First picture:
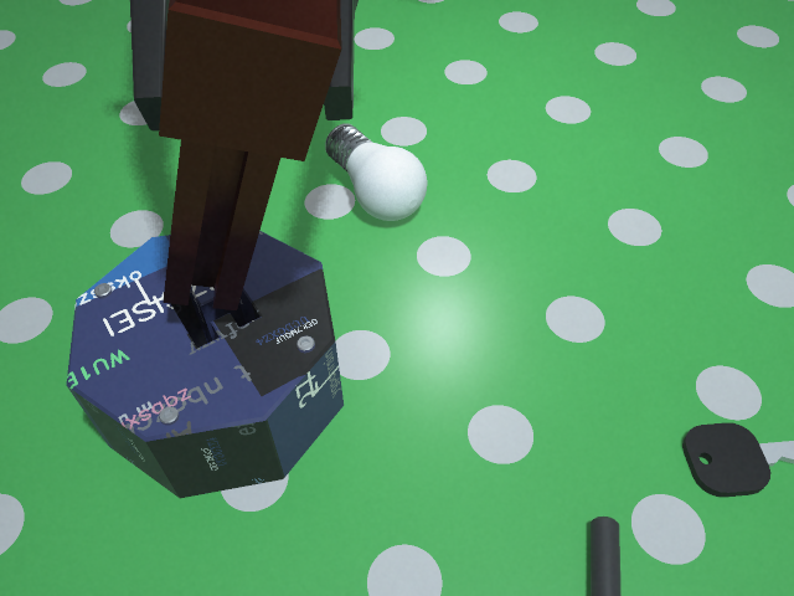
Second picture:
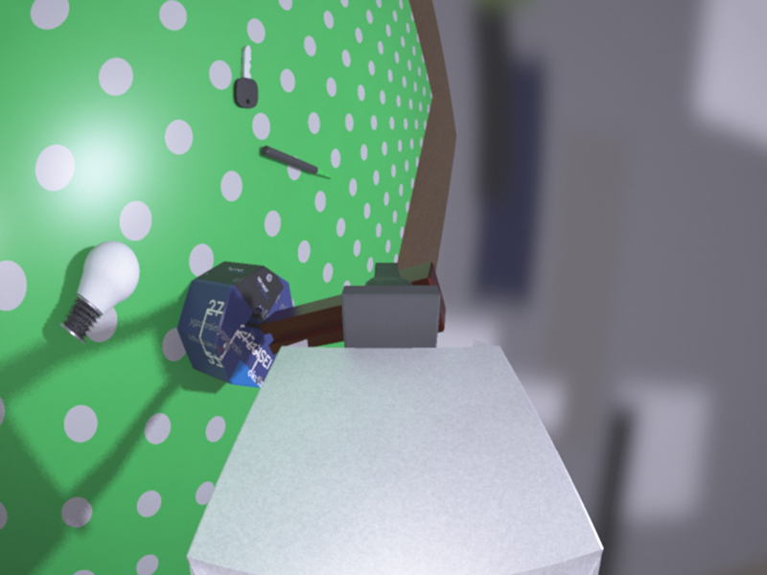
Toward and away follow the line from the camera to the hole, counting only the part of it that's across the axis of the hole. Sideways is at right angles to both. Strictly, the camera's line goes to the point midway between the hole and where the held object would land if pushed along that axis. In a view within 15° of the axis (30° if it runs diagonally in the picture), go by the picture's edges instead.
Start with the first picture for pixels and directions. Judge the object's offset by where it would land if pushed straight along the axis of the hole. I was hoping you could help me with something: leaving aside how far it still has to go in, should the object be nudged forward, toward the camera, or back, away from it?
forward
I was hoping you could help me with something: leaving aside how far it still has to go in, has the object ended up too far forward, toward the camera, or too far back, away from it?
back
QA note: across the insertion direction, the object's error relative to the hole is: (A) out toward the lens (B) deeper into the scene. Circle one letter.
B
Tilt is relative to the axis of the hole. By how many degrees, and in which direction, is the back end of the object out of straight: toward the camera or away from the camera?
15°, toward the camera
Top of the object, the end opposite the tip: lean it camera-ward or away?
Away
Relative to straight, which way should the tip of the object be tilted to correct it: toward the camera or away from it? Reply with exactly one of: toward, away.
toward
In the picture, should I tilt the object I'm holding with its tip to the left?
No
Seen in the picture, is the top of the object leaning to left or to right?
right
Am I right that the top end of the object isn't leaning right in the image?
No
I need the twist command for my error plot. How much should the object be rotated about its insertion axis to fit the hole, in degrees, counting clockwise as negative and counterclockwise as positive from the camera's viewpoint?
29°
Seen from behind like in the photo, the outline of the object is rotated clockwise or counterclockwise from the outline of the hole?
clockwise
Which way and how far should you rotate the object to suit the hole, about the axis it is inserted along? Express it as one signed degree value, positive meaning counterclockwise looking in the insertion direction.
+29°
